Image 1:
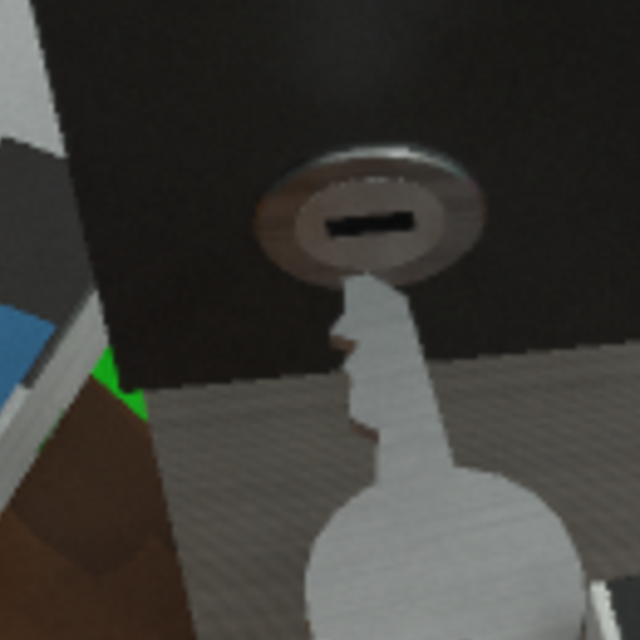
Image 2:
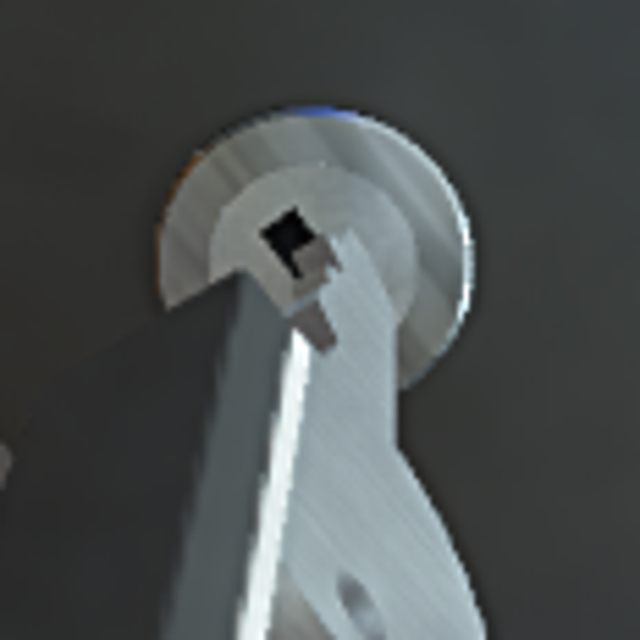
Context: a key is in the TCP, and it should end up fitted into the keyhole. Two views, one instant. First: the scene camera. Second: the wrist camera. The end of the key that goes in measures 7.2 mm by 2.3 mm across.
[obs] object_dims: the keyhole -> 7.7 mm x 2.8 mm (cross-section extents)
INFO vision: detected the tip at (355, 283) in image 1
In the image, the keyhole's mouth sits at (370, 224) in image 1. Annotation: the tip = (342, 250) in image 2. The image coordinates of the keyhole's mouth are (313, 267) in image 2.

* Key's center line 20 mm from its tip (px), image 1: (413, 486)
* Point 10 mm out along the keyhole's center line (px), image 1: (378, 318)
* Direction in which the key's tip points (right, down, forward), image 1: [-0.26, -0.85, 0.46]
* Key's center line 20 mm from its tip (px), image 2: (337, 424)
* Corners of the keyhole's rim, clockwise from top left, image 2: (257, 232), (293, 206), (368, 301), (333, 327)
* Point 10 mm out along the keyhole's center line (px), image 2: (305, 312)
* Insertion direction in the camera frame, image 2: [-0.07, -0.30, 0.95]
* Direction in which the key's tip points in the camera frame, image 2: [-0.08, -0.48, 0.87]
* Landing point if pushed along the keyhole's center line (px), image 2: (346, 213)
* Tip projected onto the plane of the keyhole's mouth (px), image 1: (349, 199)

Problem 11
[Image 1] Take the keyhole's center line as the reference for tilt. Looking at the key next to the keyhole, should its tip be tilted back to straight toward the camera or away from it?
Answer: Its tip should be tilted back away from the camera.

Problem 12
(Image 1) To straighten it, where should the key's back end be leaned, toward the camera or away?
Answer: It should be leaned toward the camera.

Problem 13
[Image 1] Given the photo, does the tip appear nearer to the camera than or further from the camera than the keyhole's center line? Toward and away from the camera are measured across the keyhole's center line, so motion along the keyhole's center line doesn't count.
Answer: Nearer

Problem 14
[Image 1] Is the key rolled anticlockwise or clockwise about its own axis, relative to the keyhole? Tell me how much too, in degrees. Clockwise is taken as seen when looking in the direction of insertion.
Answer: 3° clockwise

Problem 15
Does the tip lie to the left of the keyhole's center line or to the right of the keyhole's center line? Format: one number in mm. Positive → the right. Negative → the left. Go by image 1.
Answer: -1.6

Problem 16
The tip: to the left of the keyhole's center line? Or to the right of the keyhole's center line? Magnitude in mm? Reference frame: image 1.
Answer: 1.6 mm left

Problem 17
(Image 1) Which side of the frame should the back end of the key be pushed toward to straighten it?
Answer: Left

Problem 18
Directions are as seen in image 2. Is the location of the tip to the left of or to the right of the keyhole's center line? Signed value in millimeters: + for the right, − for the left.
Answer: 1.6

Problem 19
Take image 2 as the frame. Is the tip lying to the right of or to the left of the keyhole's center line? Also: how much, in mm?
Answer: 1.6 mm right
